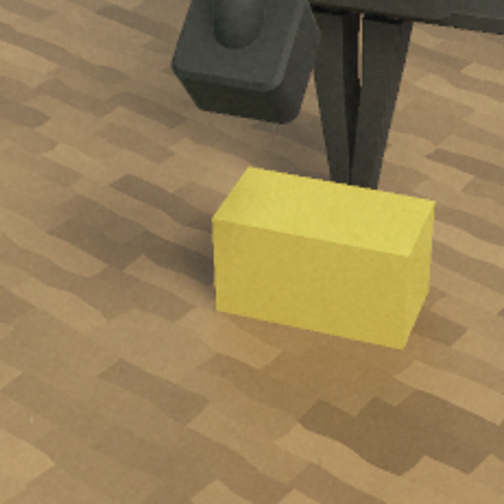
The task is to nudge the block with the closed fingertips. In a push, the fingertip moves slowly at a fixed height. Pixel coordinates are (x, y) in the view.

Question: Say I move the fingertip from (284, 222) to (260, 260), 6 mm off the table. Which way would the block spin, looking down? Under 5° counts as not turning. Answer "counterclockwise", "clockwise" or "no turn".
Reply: counterclockwise
